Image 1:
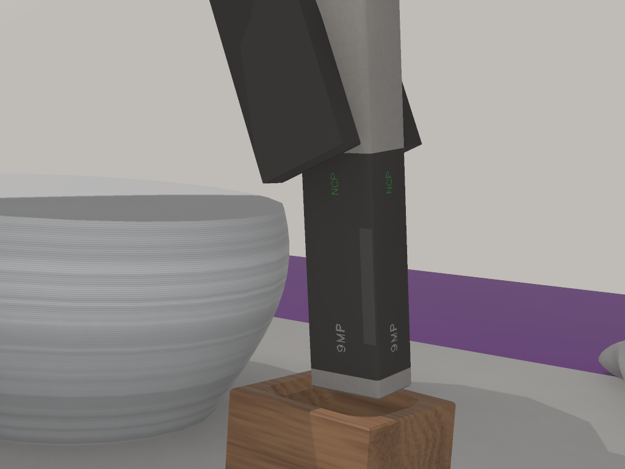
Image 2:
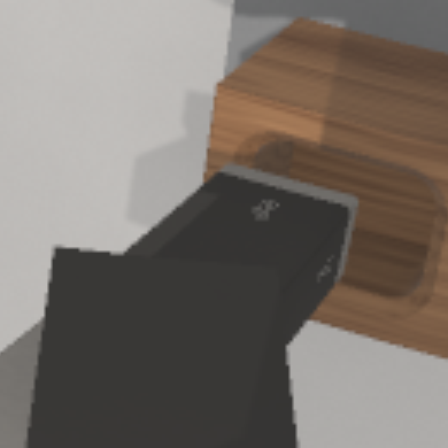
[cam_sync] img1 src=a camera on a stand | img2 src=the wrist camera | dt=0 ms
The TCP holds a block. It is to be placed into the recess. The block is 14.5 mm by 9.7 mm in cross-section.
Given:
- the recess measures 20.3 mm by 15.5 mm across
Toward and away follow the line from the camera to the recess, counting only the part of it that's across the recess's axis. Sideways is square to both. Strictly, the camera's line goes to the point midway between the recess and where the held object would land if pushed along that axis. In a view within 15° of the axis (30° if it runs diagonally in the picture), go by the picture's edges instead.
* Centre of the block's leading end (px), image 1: (361, 386)
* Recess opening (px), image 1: (343, 395)
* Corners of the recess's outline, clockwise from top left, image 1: (269, 389), (325, 376), (417, 400), (363, 416)
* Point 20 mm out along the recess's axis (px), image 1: (351, 281)
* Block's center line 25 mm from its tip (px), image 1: (355, 241)
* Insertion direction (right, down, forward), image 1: [-0.07, 0.99, 0.13]
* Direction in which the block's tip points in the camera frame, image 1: [0.04, 0.98, 0.17]
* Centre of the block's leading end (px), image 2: (284, 219)
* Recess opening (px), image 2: (331, 227)
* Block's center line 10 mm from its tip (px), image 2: (252, 254)
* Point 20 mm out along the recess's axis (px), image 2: (254, 315)
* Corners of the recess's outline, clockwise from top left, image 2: (251, 138), (436, 188), (411, 313), (232, 260)
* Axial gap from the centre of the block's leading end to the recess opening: 0.0027 m
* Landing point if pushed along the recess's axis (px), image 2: (294, 209)
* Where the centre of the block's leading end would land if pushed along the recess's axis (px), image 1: (360, 401)

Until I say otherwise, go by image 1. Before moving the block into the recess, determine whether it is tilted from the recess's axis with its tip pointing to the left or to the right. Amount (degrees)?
6° right

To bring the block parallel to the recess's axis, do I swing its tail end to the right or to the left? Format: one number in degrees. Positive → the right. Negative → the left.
6

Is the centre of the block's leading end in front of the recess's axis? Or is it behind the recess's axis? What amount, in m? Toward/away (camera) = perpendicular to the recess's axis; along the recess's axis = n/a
0.0032 m in front

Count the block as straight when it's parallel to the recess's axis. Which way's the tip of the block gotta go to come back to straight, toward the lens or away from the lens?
Toward

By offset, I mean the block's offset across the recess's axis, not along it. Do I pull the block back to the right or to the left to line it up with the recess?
left

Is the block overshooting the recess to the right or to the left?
right
